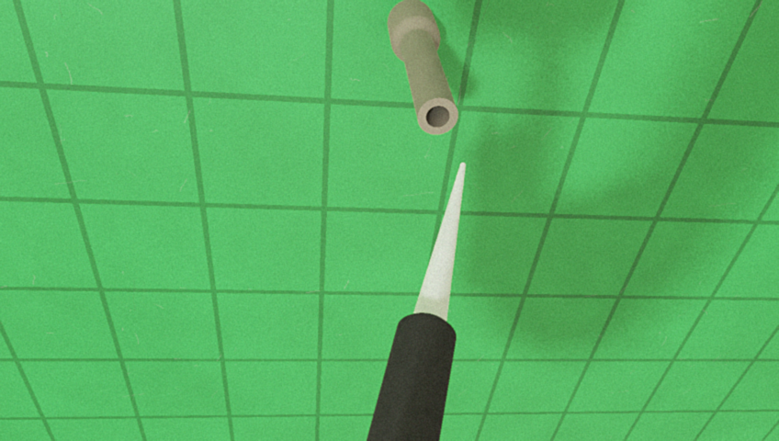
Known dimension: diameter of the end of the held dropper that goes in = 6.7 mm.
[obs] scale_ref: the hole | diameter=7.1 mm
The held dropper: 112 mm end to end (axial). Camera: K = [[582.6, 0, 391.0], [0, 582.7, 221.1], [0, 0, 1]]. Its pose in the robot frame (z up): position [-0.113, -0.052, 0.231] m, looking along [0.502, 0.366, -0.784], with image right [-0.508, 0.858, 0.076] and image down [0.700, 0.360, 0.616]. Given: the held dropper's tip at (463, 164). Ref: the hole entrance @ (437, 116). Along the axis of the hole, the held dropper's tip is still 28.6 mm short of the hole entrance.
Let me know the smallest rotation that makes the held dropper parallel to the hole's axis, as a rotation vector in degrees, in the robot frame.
[-13, -11, 0]

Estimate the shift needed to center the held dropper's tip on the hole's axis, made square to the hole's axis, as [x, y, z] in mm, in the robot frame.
[2.5, -1.3, 0.0]

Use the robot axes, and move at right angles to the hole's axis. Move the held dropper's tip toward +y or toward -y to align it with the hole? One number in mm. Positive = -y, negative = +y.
1

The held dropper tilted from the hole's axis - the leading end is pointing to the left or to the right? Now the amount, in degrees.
17° right

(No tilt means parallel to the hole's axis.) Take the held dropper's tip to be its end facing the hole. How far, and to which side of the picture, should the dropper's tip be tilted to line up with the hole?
17° to the left

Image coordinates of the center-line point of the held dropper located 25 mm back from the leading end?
(449, 228)

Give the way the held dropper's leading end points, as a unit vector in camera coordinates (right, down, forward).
[0.21, -0.64, 0.74]
